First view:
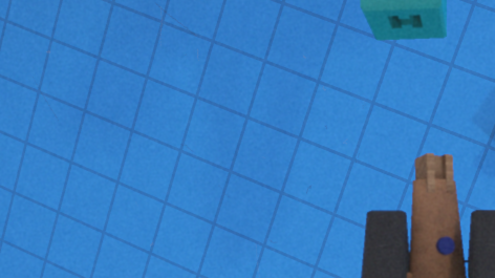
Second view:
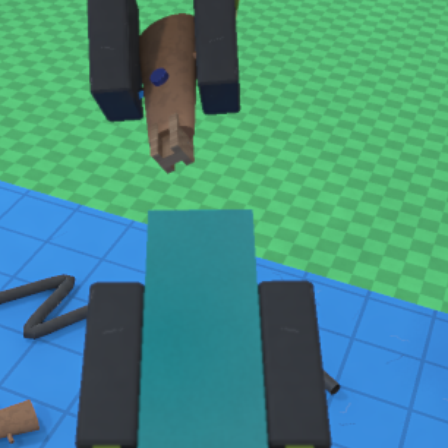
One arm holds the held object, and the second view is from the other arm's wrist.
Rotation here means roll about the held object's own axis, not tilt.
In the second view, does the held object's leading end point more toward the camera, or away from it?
Toward
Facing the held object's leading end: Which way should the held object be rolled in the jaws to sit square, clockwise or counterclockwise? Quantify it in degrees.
26.2° clockwise
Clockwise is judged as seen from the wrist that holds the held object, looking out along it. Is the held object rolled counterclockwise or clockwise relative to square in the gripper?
Clockwise
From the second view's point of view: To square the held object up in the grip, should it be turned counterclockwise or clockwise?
Clockwise
